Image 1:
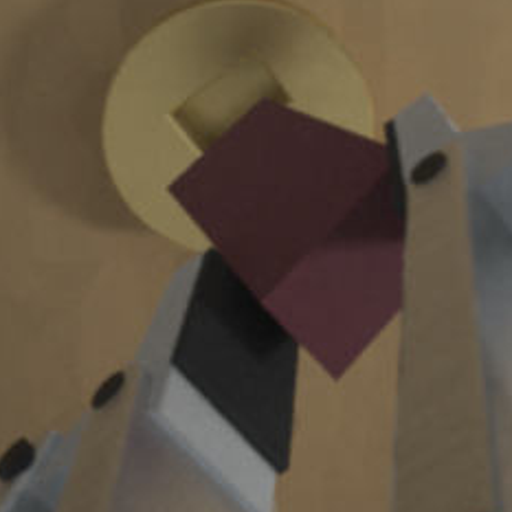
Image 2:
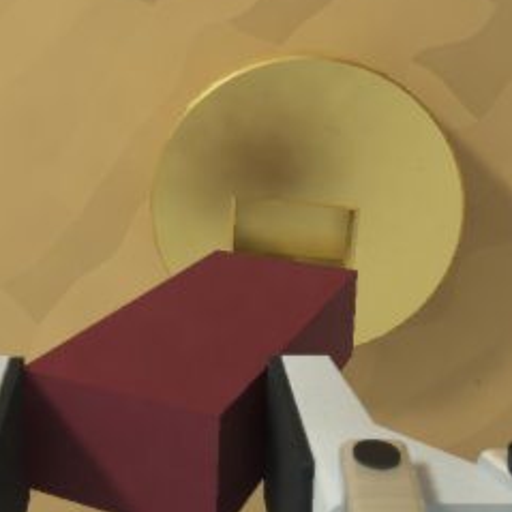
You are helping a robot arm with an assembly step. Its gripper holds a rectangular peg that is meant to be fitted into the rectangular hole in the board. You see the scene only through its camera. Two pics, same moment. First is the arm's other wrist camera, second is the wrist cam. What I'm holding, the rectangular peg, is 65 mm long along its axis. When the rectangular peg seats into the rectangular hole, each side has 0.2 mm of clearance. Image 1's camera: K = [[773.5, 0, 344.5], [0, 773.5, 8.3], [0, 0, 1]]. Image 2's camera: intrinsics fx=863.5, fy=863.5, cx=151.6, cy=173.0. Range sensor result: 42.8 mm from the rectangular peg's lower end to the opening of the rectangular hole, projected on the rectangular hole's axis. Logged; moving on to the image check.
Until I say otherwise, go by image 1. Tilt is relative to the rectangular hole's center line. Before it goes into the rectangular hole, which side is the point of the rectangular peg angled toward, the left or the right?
It's angled toward the left.
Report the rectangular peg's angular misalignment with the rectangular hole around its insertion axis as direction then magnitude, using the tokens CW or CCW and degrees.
CCW 3
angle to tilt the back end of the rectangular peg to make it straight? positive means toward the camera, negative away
-10°
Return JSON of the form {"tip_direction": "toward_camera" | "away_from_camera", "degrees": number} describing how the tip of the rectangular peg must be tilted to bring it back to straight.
{"tip_direction": "toward_camera", "degrees": 10}
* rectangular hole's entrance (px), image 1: (230, 108)
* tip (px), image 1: (239, 168)
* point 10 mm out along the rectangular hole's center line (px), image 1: (229, 120)
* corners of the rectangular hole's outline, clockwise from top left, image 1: (169, 115), (254, 54), (290, 102), (207, 162)
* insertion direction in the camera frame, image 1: [-0.13, -0.18, 0.98]
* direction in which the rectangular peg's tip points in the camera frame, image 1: [-0.40, -0.01, 0.92]
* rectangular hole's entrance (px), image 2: (291, 239)
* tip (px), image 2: (282, 301)
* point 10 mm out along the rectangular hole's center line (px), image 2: (292, 253)
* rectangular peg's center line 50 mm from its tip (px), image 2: (166, 405)
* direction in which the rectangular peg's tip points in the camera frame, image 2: [0.45, -0.15, 0.88]
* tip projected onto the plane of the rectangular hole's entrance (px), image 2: (281, 233)
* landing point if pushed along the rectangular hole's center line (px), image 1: (240, 106)
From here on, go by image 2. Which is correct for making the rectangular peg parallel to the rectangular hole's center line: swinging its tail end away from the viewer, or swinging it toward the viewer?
away
